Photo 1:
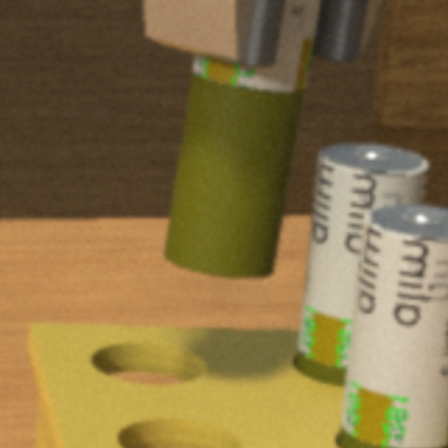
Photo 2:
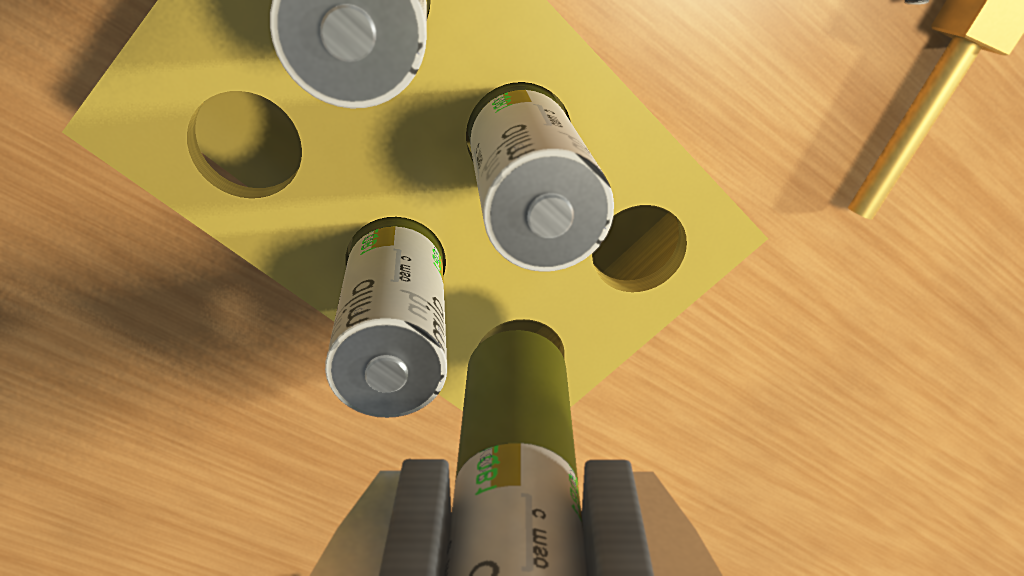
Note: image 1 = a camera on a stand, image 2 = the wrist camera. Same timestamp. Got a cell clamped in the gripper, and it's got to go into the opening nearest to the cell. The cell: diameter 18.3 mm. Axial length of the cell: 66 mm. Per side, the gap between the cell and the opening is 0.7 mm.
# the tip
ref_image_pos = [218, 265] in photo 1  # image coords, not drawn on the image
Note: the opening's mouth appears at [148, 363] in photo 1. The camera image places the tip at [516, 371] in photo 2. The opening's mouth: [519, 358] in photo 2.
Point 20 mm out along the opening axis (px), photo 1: [158, 250]
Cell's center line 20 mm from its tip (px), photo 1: [238, 146]
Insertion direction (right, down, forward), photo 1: [-0.08, 0.93, 0.36]
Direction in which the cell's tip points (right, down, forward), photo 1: [-0.16, 0.95, 0.27]
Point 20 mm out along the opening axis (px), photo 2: [531, 416]
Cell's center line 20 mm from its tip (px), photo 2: [516, 442]
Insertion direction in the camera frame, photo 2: [-0.10, -0.47, 0.87]
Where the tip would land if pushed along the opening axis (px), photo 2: [506, 317]
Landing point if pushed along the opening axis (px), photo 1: [208, 376]
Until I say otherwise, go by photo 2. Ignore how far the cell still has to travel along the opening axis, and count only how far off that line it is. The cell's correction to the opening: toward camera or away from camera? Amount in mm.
Away from camera, 11 mm.
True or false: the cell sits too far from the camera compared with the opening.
False
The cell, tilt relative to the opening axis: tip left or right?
Right
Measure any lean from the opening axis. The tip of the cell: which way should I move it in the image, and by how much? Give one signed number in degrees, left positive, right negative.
6°
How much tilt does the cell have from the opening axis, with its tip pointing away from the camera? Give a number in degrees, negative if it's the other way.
+2
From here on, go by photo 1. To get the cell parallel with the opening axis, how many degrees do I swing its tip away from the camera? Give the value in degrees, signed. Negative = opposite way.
+5
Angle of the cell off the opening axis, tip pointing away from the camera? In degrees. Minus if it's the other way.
-5
